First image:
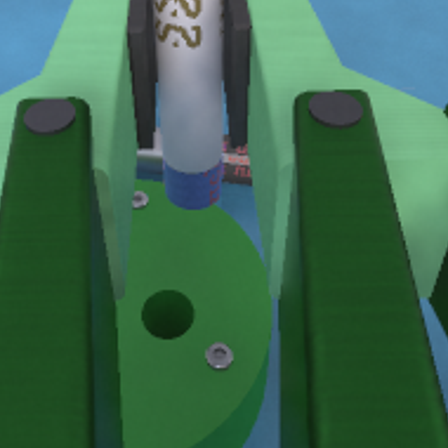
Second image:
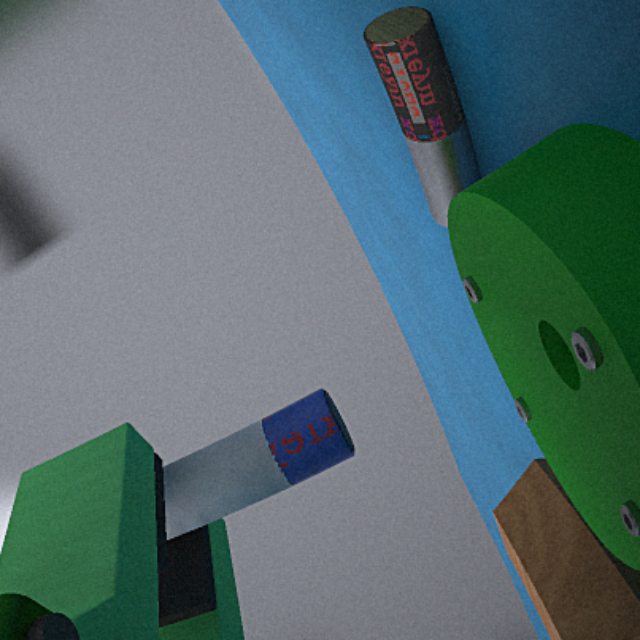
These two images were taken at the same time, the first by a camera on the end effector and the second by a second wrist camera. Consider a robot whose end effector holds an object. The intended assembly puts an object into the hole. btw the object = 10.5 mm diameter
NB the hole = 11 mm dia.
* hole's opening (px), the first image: (167, 313)
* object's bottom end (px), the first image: (193, 189)
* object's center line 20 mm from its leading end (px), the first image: (190, 104)
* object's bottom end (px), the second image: (340, 420)
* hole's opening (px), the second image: (559, 355)
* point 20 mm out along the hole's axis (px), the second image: (438, 430)
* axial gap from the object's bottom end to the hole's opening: 31.5 mm
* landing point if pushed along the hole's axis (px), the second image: (534, 305)
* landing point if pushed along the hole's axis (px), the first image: (196, 291)

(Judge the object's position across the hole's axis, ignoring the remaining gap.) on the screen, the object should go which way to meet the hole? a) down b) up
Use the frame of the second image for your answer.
a

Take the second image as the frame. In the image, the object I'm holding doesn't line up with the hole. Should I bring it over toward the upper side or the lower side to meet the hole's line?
lower
